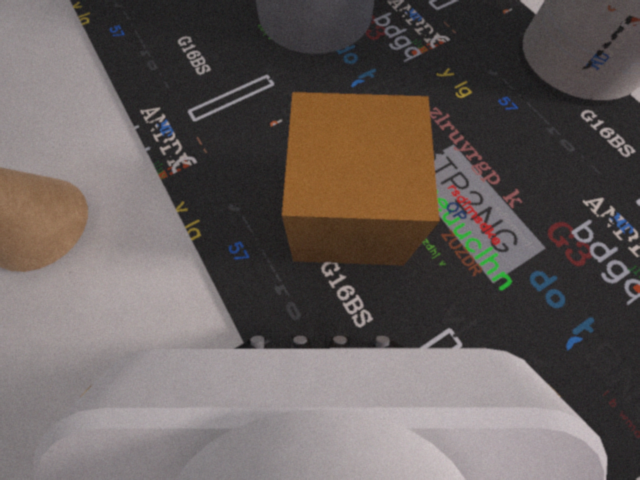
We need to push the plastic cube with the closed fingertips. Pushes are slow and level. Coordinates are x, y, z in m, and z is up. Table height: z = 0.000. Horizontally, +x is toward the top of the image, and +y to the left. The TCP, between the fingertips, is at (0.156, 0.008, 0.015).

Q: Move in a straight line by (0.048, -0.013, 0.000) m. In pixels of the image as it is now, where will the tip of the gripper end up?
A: (347, 229)

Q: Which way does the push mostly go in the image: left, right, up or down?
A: up

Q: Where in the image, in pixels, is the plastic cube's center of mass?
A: (353, 187)

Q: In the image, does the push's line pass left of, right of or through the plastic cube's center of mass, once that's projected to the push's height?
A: Through it

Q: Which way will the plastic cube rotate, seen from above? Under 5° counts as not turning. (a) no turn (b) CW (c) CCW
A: a
